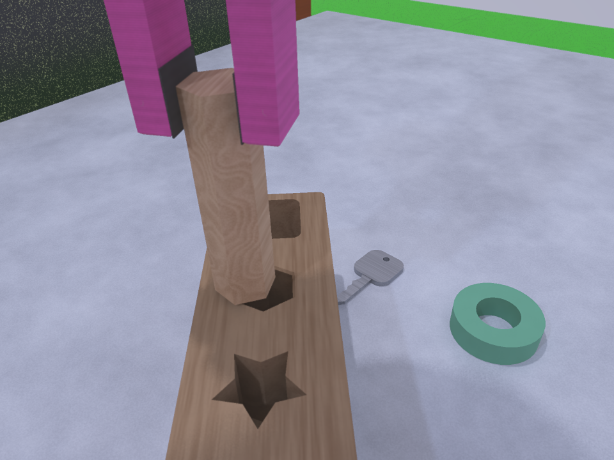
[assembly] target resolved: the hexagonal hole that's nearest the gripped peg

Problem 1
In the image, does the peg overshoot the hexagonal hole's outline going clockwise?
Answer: Yes.

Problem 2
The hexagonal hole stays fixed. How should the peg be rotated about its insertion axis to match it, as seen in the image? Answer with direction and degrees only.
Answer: counterclockwise 16 degrees

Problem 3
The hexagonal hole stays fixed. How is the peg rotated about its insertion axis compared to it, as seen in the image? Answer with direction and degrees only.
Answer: clockwise 16 degrees

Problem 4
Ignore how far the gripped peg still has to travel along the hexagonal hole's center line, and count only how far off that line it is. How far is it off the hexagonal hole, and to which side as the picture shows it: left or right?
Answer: 7.3 mm to the left
